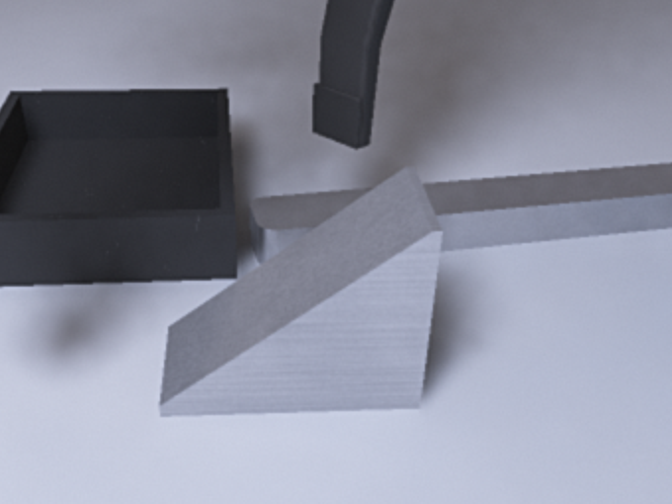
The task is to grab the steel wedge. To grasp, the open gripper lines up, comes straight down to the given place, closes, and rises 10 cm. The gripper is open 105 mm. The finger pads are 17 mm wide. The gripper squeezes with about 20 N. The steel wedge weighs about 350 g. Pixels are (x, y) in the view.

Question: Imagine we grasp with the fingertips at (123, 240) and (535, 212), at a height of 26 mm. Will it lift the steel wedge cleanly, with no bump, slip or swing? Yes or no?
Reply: No
